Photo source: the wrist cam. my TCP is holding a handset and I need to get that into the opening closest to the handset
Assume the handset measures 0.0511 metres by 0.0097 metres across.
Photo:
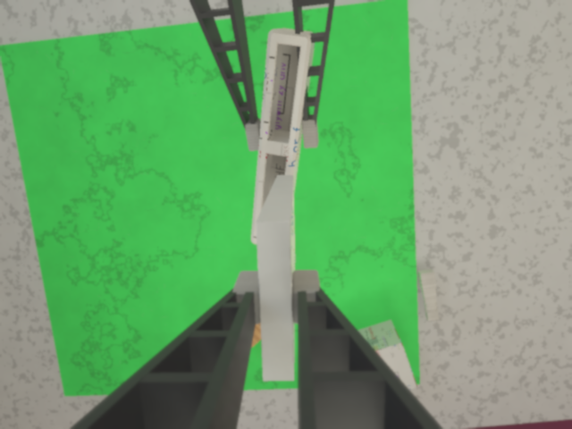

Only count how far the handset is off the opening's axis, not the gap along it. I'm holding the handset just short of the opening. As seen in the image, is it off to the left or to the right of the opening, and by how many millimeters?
To the right, 12.5 mm

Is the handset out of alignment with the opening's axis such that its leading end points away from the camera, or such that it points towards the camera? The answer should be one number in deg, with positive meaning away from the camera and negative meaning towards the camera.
+16

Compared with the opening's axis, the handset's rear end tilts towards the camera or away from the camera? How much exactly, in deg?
Towards, 16 degrees

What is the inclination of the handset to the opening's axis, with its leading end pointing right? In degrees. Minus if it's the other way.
-1

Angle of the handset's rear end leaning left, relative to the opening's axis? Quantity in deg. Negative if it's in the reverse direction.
-1

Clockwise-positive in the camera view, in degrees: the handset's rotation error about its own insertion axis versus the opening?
-9°

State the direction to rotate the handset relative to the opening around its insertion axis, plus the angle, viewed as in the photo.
clockwise, 9°

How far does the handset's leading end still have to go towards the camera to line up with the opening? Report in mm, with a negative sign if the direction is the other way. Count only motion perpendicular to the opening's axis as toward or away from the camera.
+3.4

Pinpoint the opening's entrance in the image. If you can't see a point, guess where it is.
(272, 195)

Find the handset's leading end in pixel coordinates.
(286, 216)

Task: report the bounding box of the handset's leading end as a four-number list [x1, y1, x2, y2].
[277, 174, 295, 256]

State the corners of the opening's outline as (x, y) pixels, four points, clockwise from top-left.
(266, 154), (287, 157), (277, 232), (259, 229)

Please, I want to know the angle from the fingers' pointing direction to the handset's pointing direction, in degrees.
0 degrees

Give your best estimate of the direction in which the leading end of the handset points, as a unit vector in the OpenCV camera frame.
[0.03, -0.21, 0.98]

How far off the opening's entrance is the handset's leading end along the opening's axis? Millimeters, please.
15.4 mm

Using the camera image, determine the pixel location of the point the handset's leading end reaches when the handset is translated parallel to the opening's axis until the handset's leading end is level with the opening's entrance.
(289, 205)
